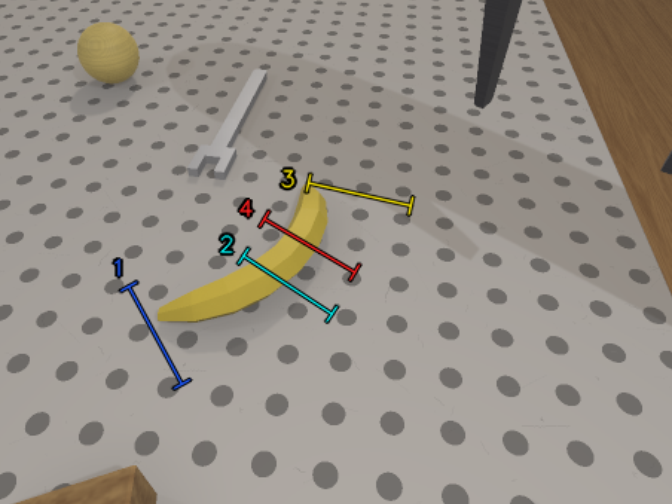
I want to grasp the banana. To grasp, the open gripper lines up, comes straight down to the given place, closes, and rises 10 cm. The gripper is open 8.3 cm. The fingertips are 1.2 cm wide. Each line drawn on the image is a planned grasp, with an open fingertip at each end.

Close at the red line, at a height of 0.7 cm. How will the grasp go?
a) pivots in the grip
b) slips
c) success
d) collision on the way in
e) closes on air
c
